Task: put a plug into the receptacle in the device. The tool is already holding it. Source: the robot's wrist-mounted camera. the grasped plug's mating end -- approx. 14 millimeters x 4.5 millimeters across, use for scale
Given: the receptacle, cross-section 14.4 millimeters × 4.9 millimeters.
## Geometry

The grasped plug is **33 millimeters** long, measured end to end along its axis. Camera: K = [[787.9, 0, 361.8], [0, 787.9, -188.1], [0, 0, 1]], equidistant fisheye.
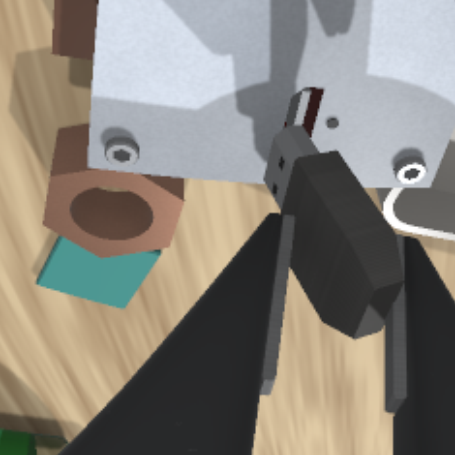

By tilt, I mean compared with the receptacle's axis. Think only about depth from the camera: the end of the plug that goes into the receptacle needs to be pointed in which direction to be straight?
Away from the camera
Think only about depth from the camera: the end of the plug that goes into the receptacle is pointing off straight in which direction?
Toward the camera
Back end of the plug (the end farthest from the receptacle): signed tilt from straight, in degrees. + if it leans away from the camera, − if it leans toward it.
6°
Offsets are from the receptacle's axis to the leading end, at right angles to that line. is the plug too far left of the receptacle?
yes
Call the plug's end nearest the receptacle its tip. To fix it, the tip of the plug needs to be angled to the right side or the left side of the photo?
It needs to be angled to the right side.
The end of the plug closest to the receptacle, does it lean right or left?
It leans left.
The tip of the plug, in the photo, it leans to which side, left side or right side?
left
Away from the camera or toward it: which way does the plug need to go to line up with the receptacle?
toward
